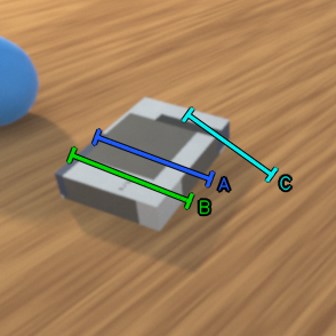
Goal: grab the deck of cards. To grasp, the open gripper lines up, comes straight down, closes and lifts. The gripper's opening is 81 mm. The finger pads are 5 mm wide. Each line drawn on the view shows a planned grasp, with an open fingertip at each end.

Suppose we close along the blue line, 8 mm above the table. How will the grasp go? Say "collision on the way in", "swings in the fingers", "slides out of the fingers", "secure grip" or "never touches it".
secure grip
